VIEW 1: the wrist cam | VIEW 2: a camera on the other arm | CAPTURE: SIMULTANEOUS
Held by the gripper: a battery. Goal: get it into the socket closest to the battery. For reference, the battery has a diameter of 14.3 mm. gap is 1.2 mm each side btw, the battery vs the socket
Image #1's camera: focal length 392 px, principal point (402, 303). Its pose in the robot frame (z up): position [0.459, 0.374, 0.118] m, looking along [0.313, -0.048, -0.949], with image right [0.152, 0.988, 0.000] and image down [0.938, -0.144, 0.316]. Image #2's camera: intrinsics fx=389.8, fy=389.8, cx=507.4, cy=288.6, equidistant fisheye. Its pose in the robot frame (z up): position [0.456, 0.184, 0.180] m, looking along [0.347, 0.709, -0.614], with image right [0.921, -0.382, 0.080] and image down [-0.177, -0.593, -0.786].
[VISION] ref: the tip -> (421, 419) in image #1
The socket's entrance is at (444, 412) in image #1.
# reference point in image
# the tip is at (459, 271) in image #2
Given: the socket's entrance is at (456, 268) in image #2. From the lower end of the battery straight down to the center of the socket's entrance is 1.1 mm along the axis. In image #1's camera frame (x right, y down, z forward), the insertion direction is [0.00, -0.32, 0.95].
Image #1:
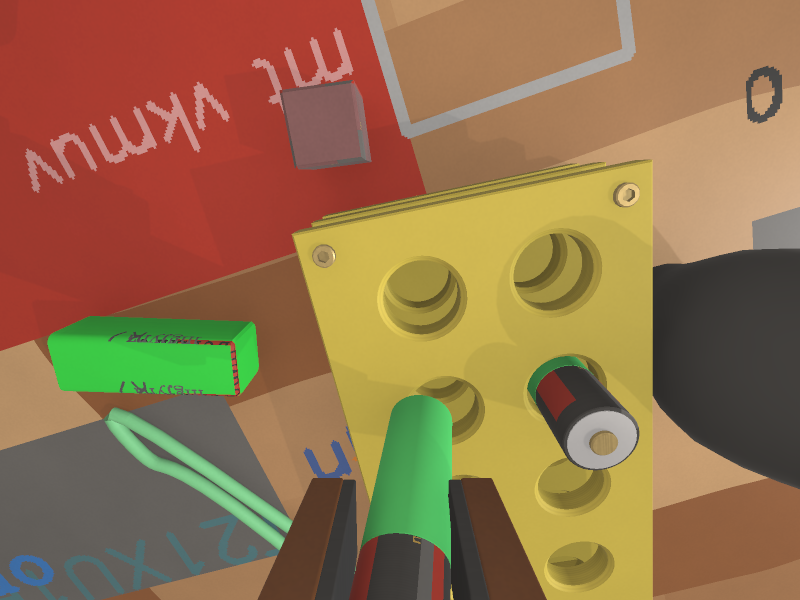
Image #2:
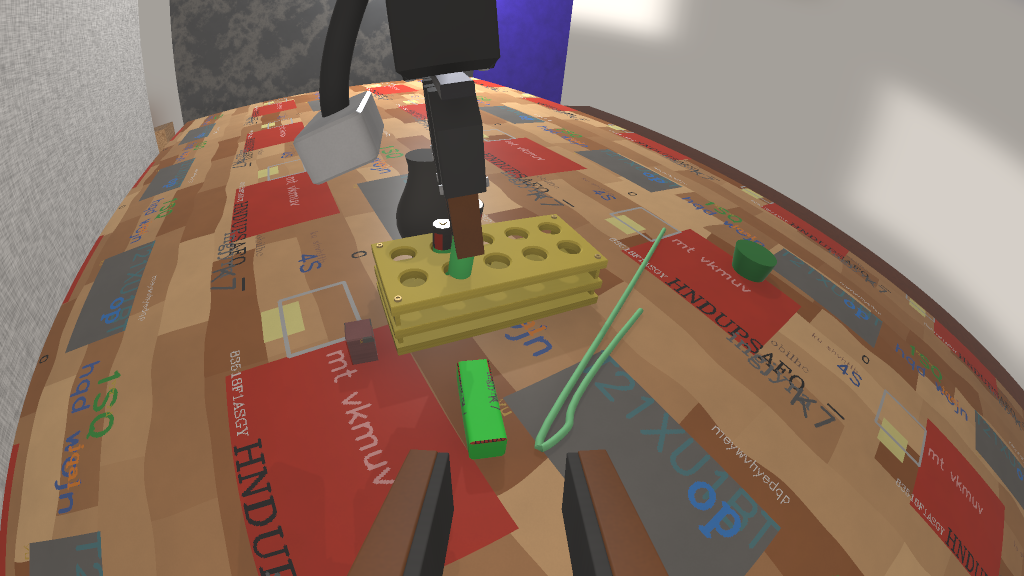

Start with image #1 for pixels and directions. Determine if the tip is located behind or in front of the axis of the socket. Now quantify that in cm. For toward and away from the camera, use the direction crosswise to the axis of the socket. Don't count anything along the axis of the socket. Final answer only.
0.04 cm behind

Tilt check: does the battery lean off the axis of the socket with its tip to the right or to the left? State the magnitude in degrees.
8° right
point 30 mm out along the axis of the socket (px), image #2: (457, 226)
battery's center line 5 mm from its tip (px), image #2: (460, 265)
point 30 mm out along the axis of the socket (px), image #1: (463, 520)
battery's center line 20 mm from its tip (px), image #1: (412, 491)

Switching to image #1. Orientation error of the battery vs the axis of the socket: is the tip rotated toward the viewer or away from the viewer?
toward
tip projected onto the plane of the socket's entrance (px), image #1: (421, 416)
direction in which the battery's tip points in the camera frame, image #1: [0.12, -0.40, 0.91]
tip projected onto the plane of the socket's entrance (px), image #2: (459, 273)

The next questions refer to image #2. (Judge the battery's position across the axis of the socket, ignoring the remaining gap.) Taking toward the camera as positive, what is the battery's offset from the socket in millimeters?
5.2 mm

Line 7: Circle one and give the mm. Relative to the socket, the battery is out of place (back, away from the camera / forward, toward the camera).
Forward, toward the camera, 5.2 mm
